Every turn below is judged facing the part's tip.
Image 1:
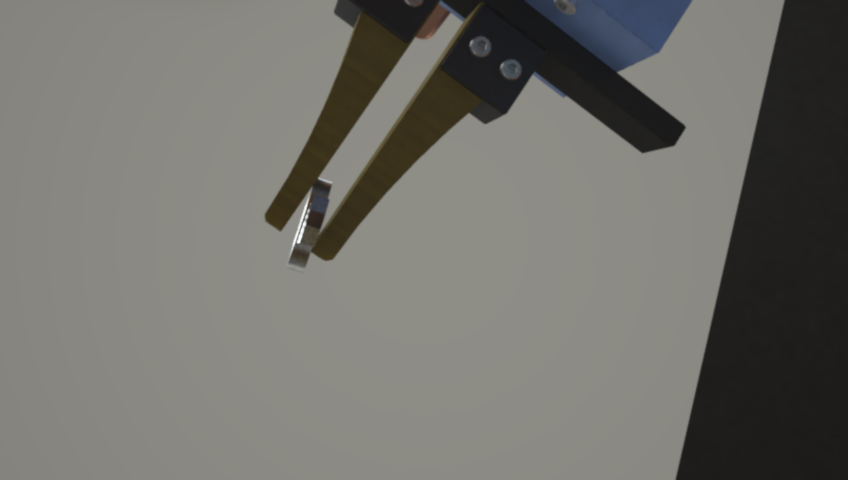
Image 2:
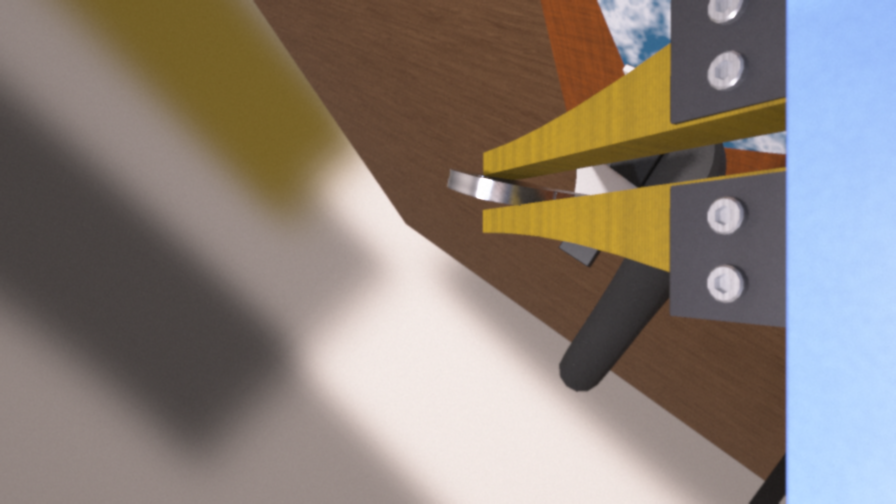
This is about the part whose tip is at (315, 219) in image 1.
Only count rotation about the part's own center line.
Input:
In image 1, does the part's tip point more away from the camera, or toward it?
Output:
Toward

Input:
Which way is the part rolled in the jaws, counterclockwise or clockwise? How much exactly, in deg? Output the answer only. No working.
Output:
16° counterclockwise
